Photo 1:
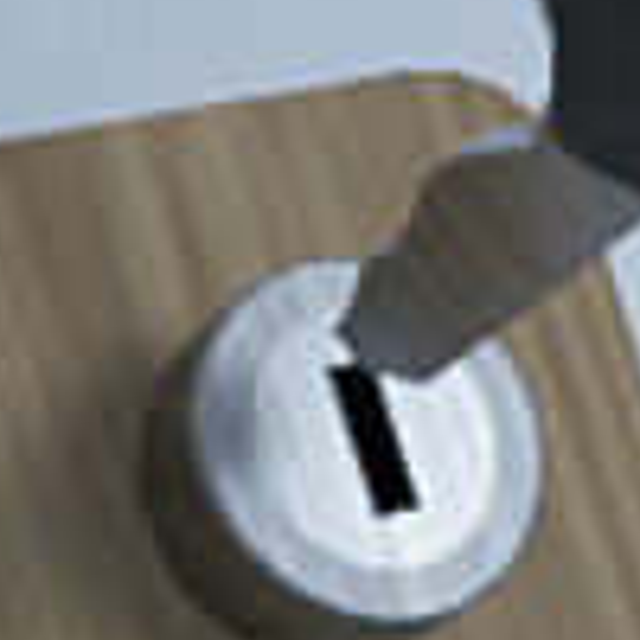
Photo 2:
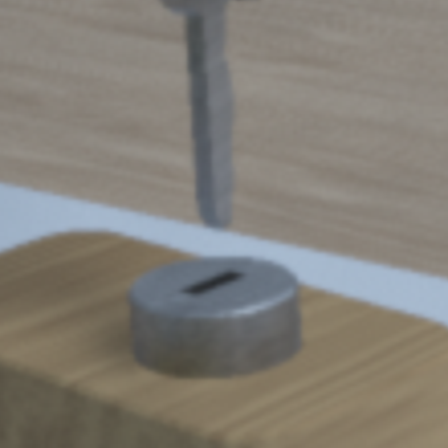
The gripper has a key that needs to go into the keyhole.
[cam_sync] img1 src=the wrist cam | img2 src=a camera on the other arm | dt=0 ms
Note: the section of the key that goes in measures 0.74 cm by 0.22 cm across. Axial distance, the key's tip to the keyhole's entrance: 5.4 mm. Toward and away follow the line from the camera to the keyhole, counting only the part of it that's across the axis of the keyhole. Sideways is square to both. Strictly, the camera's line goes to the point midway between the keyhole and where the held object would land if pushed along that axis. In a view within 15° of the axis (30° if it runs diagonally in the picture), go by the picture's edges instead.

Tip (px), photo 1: [359, 337]
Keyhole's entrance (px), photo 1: [373, 438]
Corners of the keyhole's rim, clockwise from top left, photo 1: [323, 367], [372, 356], [424, 509], [375, 521]
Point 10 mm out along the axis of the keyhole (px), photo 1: [466, 367]
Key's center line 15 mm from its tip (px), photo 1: [512, 214]
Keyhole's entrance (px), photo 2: [213, 283]
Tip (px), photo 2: [219, 226]
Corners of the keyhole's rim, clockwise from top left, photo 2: [178, 291], [229, 271], [247, 276], [196, 296]
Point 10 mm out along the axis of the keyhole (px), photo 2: [207, 199]
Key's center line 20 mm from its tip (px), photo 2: [209, 56]
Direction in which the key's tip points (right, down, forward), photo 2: [0.06, 0.96, 0.29]
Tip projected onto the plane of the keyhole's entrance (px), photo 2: [223, 270]
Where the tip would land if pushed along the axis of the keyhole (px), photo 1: [313, 376]
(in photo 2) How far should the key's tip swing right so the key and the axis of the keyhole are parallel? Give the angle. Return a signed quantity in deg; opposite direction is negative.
+0.6
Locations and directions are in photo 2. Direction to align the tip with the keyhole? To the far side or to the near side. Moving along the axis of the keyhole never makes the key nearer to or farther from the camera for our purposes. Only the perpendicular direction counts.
Near side
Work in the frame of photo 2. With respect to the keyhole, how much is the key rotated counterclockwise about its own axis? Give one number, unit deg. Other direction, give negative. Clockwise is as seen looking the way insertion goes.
+23.7
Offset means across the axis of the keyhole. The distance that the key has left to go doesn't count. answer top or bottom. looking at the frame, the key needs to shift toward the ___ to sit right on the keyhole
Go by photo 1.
bottom
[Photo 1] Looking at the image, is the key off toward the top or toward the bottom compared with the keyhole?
It's off toward the top of the image.
